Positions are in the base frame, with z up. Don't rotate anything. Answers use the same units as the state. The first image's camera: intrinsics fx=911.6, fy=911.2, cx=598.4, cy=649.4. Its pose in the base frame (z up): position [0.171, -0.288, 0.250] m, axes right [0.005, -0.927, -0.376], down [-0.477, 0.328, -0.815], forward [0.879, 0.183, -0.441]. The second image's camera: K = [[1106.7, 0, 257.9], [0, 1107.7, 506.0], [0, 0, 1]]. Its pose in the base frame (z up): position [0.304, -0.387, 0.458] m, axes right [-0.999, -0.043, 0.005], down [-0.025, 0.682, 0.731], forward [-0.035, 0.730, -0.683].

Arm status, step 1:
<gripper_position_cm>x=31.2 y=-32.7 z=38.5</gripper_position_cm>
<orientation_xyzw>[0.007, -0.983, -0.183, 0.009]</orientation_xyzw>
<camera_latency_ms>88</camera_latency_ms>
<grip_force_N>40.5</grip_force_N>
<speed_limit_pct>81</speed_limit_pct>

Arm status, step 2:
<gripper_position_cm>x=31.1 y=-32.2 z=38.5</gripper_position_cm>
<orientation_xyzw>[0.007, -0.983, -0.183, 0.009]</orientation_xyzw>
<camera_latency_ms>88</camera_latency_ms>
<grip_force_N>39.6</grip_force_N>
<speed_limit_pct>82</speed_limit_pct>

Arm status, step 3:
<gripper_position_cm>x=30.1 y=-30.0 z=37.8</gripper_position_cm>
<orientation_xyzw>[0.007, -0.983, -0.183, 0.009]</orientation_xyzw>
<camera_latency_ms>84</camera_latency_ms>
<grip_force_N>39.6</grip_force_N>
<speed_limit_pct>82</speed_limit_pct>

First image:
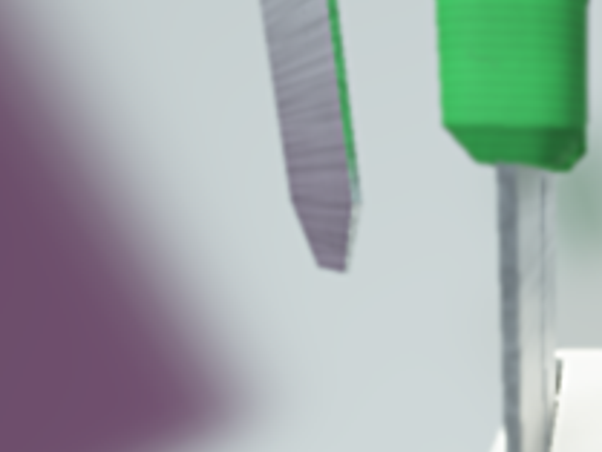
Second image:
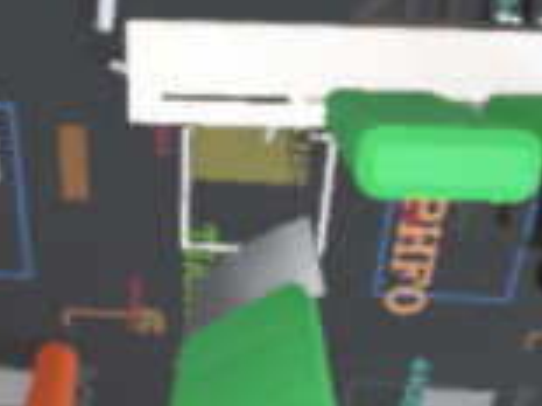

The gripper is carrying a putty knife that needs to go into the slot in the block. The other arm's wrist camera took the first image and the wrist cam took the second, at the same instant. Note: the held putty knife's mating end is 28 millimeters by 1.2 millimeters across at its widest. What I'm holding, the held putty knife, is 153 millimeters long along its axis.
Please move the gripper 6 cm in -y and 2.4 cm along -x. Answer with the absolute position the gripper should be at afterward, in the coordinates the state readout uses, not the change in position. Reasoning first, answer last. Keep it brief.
Now at x=30.1 y=-30.0 z=37.8
Move by x=-2.4 y=-6.0 z=0.0
x: 30.1 - 2.4 = 27.7
y: -30.0 - 6.0 = -36.0
z: 37.8 + 0.0 = 37.8
So: x=27.7 y=-36.0 z=37.8
